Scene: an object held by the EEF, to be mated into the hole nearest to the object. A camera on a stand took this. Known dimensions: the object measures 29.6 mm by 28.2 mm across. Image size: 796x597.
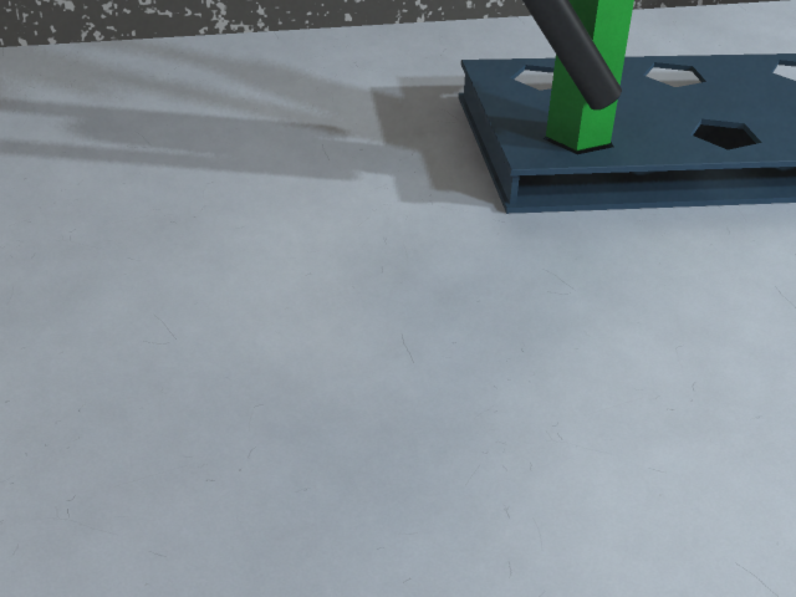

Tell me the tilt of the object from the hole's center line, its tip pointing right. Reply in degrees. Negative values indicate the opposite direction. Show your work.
Tip at [578, 137]
50 mm back along its center line: [593, 33]
If it were straight, that would be at [593, 33]
The difference has a component of 0.4 px left
At about 2.33 px/mm, that's 0.4 / 2.33 = 0.2 mm
Its rear end leans asin(0.2 / 50) = 0° that way
Answer: 0

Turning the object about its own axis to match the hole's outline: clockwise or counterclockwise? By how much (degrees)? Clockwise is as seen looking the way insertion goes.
0°

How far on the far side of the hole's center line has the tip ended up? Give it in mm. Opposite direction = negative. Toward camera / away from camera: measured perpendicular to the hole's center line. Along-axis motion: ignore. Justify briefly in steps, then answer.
Tip at [578, 137], hole at [578, 137]
Gap along the axis ≈ 0.3 mm
Pushed straight in, it lands at [577, 137]
Its miss has a component of 0.1 px farther from the camera
Scale that way ≈ 0.95 px/mm
Offset = 0.1 / 0.95 = 0.1 mm
Answer: +0.1

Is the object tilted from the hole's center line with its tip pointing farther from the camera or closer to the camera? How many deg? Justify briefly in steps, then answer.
Tip at [578, 137]
50 mm back along its center line: [593, 33]
If it were straight, that would be at [593, 33]
The difference has a component of 0.4 px closer to the camera
At about 0.83 px/mm, that's 0.4 / 0.83 = 0.5 mm
Its rear end leans asin(0.5 / 50) = 1° that way, so its tip points farther from the camera
Answer: Farther, 1°
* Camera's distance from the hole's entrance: 48.9 cm
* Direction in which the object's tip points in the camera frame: [-0.03, 0.81, 0.59]
